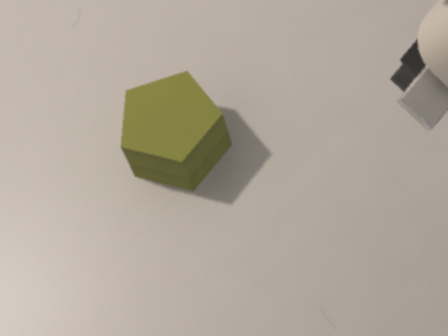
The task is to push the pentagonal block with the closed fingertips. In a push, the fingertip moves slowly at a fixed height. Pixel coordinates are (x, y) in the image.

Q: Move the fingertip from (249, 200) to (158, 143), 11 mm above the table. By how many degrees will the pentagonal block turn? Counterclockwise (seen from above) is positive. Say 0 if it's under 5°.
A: -25
